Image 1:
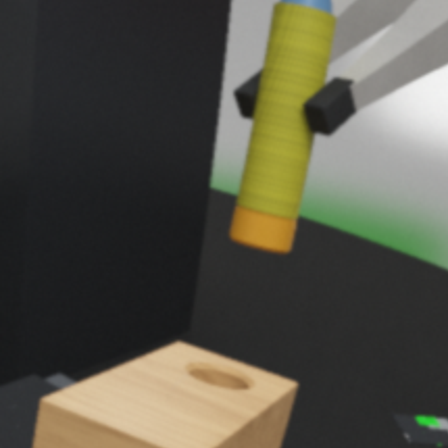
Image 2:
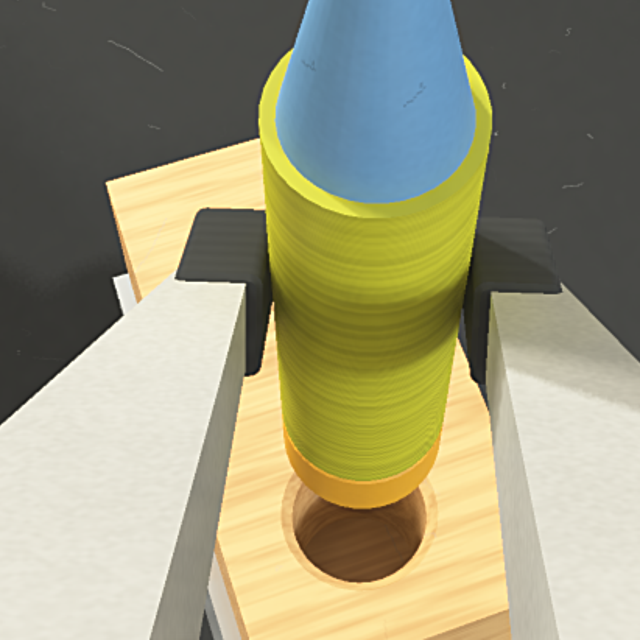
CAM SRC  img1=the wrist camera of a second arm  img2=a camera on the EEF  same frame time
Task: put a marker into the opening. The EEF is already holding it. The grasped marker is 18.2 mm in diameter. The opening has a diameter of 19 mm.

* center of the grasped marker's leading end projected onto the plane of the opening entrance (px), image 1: x=229, y=374
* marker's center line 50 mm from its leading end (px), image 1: x=293, y=77
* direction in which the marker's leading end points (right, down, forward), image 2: [-0.02, 0.50, 0.87]
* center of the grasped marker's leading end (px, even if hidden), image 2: x=362, y=435
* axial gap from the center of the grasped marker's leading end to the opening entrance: 40 mm
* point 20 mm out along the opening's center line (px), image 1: x=234, y=311
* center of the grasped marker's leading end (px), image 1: x=259, y=245
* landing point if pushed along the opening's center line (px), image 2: x=358, y=544
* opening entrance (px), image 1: x=219, y=375
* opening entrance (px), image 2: x=359, y=512

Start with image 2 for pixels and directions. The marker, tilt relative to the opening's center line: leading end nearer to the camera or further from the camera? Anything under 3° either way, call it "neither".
neither
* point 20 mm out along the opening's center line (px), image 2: x=361, y=460

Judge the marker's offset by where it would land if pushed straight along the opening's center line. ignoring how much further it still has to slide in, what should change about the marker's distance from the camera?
make it farther

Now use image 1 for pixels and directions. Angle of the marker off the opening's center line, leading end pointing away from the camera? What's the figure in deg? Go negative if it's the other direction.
-1

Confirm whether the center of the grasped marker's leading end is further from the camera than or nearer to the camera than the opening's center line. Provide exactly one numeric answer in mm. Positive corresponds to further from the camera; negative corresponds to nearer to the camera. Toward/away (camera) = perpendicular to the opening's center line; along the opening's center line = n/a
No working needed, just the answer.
4

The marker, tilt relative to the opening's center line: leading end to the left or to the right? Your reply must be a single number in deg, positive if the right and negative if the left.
-1
